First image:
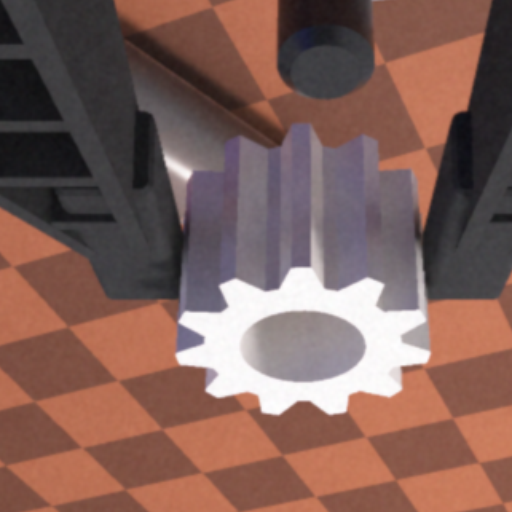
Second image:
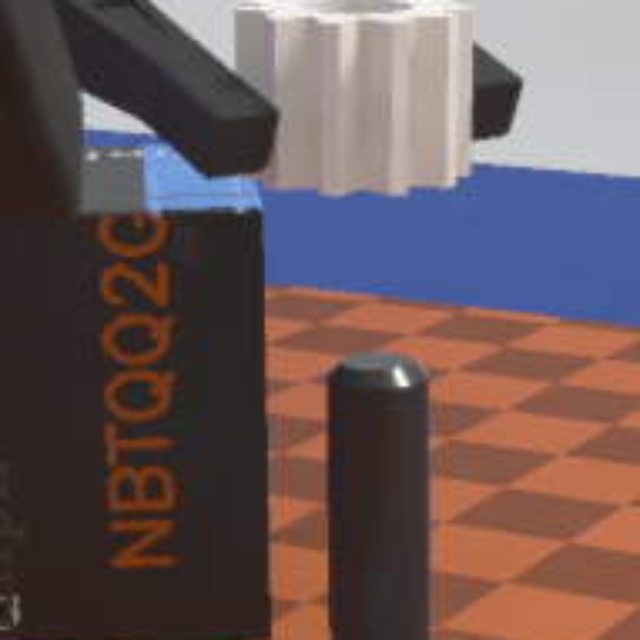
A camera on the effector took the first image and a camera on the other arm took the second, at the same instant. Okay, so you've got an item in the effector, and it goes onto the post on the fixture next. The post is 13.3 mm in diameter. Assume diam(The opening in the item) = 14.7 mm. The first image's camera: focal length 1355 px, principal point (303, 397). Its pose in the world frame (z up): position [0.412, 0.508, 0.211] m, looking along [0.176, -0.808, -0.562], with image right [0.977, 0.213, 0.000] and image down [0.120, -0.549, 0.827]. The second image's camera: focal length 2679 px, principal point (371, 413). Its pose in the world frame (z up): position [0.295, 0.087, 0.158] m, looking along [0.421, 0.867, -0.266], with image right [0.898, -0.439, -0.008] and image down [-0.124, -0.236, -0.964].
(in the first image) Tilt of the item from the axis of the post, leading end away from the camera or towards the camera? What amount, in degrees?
towards, 1°
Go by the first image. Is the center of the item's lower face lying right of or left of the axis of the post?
left
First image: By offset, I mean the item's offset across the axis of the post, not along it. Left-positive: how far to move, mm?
-3 mm
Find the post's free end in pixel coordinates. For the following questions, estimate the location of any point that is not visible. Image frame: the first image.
(326, 73)
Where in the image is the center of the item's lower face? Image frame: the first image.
(302, 208)
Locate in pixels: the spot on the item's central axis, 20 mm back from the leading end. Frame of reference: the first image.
(302, 341)
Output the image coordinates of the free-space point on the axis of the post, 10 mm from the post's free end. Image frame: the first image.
(326, 126)
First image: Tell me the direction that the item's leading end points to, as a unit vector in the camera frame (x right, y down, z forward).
[0.00, -0.84, 0.54]
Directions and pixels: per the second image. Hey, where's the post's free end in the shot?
(377, 361)
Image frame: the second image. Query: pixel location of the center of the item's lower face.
(352, 172)
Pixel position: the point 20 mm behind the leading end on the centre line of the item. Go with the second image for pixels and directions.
(353, 13)
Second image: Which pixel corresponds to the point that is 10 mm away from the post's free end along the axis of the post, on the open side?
(376, 285)
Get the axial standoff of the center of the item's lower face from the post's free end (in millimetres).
25 mm
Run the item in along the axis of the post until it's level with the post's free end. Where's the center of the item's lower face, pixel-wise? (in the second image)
(354, 363)
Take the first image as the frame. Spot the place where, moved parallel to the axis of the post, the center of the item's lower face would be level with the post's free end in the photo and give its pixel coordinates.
(302, 68)
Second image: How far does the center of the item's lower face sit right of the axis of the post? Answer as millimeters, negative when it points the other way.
-3
